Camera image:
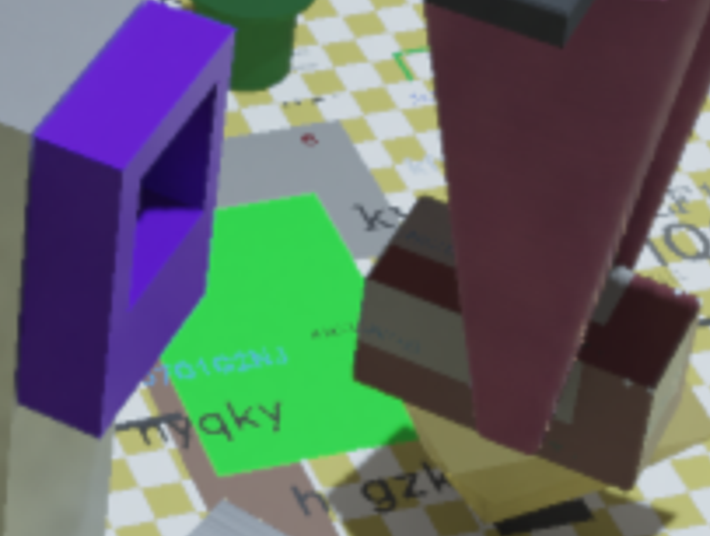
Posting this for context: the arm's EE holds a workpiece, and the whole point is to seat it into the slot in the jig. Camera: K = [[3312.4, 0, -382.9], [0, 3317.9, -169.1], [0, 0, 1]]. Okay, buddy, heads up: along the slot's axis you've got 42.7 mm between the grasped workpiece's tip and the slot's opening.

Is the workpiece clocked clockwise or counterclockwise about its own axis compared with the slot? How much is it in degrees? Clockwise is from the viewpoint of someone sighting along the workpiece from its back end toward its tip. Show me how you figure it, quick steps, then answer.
Across its tip, its midline runs from (377, 333) to (390, 237)
Matched to the slot, that would run from (376, 333) to (391, 236)
So it's rolled about 1° counterclockwise
Answer: 1° counterclockwise

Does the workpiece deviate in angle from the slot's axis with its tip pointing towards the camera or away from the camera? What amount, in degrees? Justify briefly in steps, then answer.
If it were straight, the workpiece would be seen about 77° from end-on
It's seen about 77° from end-on
Its back end leans 77 - 77 = 0°
Answer: 0°

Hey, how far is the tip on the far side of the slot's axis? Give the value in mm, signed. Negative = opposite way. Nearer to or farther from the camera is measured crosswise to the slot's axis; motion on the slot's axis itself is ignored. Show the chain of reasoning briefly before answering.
Tip at (383, 285), slot at (173, 195)
Gap along the axis ≈ 42.7 mm
Pushed straight in, it lands at (139, 190)
Its miss has a component of 33.7 px towards the camera
Scale that way ≈ 1.74 px/mm
Offset = 33.7 / 1.74 = 19.4 mm
Answer: -19.4
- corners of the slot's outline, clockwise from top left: (218, 79), (204, 211), (128, 312), (140, 179)
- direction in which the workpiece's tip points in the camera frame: [-0.83, -0.30, 0.46]
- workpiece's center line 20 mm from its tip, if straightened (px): (505, 332)
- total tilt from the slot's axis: 0°
